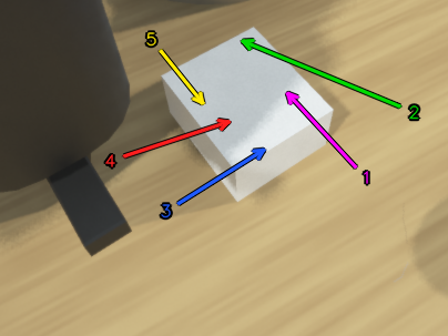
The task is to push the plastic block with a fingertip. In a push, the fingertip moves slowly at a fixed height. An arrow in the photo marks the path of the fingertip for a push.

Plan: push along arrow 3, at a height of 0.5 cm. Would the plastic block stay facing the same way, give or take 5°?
No
